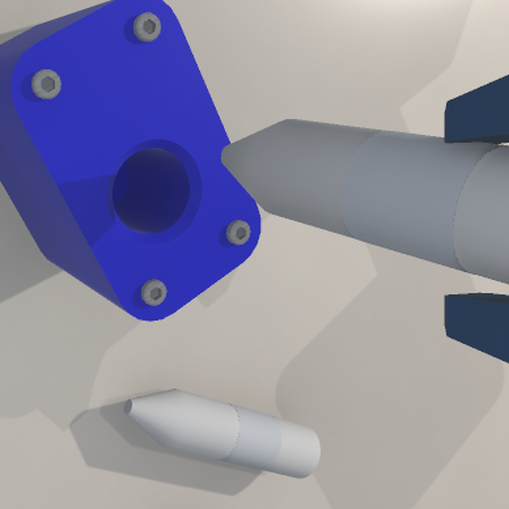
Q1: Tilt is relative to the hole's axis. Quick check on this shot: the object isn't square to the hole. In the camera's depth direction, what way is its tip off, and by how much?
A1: Toward the camera, 7.6°
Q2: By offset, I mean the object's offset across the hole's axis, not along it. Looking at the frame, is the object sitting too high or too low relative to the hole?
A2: Too high
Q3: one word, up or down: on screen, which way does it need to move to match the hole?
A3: down
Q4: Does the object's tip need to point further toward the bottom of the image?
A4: Yes
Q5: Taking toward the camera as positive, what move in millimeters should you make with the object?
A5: 7.2 mm
